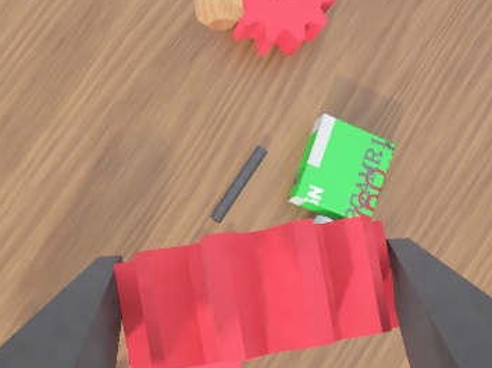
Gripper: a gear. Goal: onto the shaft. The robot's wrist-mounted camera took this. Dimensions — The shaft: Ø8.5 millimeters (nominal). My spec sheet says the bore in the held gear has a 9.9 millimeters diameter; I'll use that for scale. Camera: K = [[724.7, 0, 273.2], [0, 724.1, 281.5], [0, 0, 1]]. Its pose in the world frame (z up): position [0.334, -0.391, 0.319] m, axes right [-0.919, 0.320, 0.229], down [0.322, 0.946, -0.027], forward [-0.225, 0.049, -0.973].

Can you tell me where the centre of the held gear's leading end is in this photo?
(248, 245)
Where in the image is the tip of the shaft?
(221, 24)
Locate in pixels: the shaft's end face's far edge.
(221, 30)
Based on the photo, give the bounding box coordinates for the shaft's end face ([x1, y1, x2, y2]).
[208, 18, 233, 30]
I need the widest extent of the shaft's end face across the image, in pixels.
26
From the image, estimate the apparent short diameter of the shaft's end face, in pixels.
11
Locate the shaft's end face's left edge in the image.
(208, 26)
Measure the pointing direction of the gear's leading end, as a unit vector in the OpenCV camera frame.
[-0.17, -0.98, 0.05]
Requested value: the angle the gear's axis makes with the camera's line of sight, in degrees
84
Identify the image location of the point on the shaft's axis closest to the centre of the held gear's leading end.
(245, 241)
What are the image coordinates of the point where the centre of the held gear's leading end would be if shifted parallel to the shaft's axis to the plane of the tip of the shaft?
(225, 37)
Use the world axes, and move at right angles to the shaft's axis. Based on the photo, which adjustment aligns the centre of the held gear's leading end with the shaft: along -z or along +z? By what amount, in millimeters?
5 mm +z
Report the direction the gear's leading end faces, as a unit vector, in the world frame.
[-0.17, -0.98, -0.06]
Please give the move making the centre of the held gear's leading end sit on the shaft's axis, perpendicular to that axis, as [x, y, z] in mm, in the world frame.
[1.4, -0.8, 5.1]
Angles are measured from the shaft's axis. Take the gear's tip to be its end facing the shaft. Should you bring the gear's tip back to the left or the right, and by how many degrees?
The right, 4°
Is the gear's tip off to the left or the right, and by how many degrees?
The left, 4°
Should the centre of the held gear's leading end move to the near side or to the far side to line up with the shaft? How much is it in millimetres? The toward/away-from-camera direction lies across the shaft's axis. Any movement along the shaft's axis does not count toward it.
5 mm to the near side
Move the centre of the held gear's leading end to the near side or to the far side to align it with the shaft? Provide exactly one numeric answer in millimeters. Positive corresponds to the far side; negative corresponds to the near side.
-5
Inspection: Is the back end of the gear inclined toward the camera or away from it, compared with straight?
The back end is inclined 2° away from the camera.
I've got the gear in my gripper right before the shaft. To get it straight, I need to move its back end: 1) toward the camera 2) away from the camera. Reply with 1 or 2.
1
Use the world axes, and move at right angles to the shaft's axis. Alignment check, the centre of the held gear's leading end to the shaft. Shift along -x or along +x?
+x
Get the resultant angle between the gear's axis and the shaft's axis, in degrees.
4
